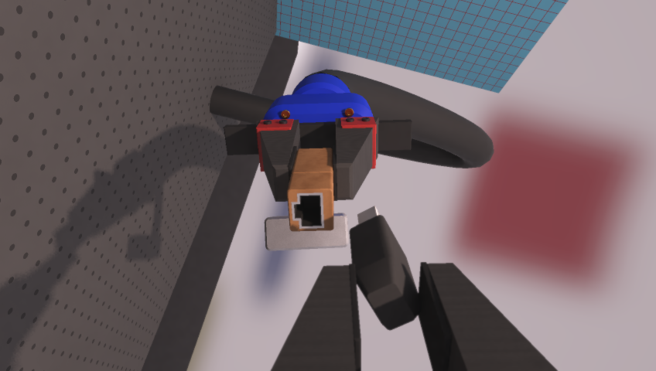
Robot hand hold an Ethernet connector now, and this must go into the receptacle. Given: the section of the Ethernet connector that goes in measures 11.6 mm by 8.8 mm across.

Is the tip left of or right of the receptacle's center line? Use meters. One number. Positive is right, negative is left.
+0.0216
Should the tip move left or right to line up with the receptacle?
left
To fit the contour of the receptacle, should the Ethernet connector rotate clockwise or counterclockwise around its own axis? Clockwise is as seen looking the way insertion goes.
clockwise
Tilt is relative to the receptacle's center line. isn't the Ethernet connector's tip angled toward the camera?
no
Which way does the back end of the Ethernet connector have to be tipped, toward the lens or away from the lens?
Away from the lens
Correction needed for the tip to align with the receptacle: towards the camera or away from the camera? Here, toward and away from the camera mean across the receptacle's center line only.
towards
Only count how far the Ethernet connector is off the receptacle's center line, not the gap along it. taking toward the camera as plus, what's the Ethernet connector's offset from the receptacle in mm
-2.5 mm
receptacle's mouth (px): (310, 211)
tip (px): (373, 223)
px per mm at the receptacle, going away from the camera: 2.5
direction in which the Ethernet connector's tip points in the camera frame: [0.01, -0.35, 0.94]
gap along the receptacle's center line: 0.0065 m
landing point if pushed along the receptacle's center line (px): (372, 214)
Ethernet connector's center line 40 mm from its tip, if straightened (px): (388, 298)
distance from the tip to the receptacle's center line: 0.0218 m
